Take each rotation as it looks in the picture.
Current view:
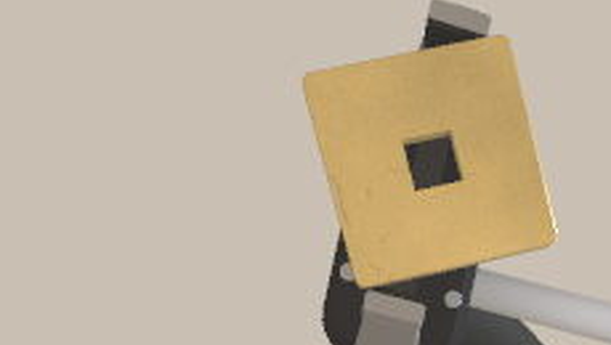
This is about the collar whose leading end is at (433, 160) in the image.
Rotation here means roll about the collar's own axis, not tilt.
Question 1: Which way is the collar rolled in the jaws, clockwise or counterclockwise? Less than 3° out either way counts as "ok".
Counterclockwise
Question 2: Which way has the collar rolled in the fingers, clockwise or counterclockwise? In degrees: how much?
Counterclockwise, 28°
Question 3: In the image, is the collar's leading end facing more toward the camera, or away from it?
Toward
